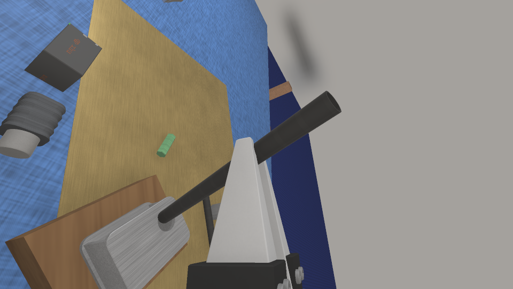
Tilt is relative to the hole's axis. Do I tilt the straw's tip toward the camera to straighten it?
Yes.
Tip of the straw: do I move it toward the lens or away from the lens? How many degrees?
Toward the lens, 15°
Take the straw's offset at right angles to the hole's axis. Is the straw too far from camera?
No
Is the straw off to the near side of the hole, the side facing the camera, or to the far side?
near
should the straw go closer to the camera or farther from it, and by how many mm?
farther from the camera, 4 mm
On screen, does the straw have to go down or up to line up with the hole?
Down
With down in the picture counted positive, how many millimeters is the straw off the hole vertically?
-3 mm
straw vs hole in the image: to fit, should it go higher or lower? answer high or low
low
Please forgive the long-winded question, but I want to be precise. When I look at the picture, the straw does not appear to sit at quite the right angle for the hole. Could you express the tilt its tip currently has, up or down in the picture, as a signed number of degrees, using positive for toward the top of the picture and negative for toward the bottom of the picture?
-11°
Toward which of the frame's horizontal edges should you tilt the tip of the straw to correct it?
Toward the top edge
